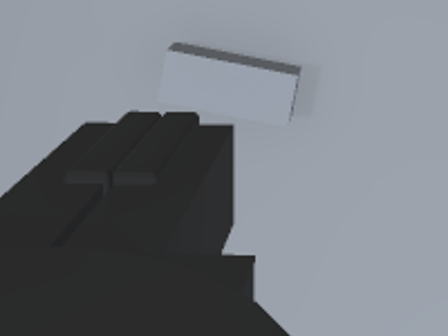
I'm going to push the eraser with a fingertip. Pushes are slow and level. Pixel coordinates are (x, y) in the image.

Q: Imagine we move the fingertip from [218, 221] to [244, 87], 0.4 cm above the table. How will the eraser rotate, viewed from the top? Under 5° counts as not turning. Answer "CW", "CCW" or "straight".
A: CCW
